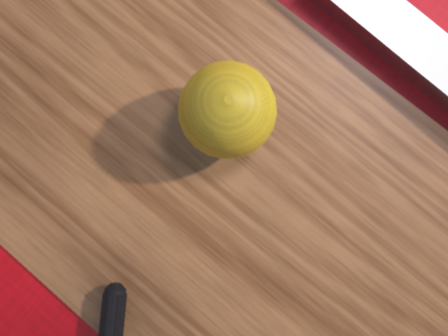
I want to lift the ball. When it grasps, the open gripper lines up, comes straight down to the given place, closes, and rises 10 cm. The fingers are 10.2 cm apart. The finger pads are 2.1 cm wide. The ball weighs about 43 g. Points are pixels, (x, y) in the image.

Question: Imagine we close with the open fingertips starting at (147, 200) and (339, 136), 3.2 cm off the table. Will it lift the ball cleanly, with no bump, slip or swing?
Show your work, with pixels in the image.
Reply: Way in: clear.
The fingers overlap it by 0.8 cm from their tips.
They meet a corner or a slope.
That's too steep for friction to hold.
Answer: No
